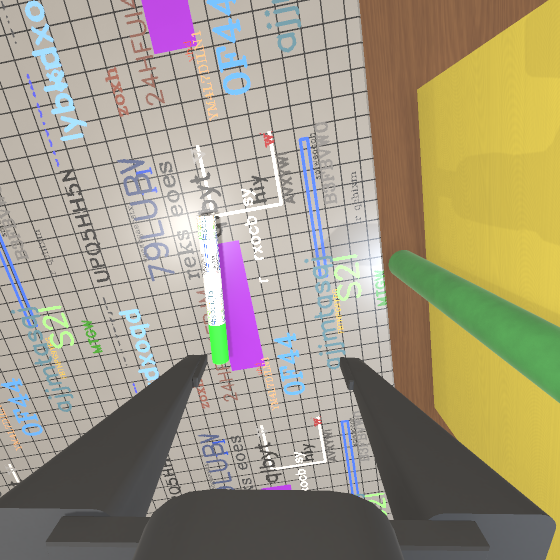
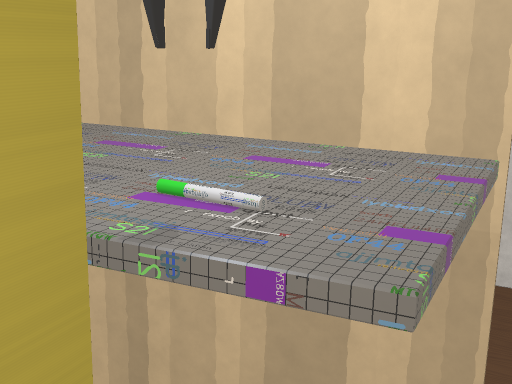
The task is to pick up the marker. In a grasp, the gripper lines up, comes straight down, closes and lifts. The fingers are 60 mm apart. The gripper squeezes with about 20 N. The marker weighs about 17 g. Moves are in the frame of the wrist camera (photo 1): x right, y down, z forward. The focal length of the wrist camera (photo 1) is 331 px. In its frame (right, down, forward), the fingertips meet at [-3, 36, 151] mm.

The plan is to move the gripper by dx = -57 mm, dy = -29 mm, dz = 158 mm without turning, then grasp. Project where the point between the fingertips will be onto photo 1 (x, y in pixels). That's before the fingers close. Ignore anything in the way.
[215, 288]

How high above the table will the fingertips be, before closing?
4 mm

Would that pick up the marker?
Yes
